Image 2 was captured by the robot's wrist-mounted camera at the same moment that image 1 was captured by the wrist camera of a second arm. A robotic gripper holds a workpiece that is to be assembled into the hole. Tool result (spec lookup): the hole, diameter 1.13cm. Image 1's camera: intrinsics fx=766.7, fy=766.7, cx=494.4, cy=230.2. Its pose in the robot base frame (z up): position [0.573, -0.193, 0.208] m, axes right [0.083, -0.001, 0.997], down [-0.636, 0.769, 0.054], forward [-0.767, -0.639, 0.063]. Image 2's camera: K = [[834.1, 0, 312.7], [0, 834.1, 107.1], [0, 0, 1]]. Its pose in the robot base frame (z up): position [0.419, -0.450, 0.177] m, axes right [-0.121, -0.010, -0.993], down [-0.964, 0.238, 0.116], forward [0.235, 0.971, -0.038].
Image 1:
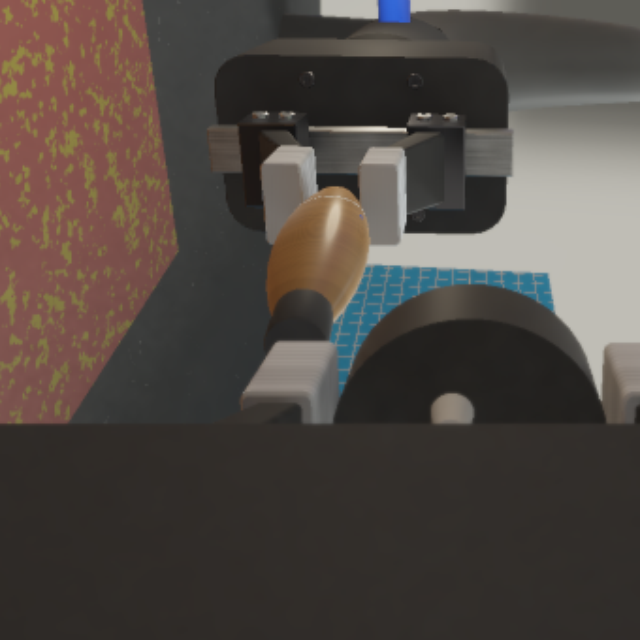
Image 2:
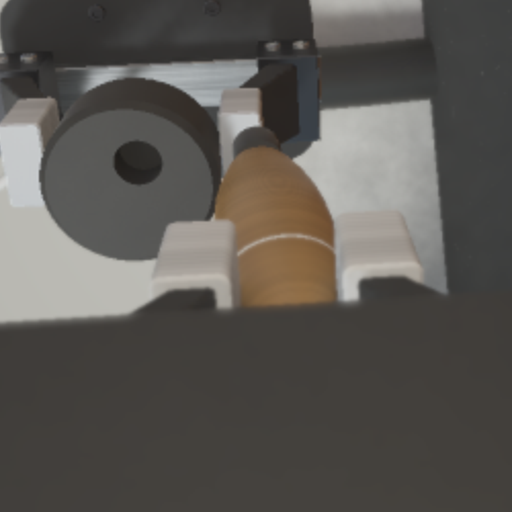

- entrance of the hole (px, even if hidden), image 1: (455, 363)
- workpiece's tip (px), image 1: (295, 345)
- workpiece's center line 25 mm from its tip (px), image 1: (312, 284)
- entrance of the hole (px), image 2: (137, 163)
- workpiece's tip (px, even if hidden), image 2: (255, 148)
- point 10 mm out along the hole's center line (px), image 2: (131, 182)
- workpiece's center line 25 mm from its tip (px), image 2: (264, 186)
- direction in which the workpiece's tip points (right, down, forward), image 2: [-0.14, -0.26, 0.95]
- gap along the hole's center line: 1.3 mm
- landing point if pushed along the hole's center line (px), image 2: (255, 146)
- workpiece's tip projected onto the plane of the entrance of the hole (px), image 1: (294, 348)
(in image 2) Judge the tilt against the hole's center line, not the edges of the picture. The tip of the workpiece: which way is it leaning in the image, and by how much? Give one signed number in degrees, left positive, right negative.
4°
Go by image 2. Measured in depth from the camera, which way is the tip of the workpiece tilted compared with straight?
Away from the camera
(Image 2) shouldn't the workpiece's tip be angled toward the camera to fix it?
yes
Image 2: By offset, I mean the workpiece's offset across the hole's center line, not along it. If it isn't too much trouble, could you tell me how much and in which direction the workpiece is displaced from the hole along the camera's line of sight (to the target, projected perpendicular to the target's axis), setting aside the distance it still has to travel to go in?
9.7 mm toward the camera
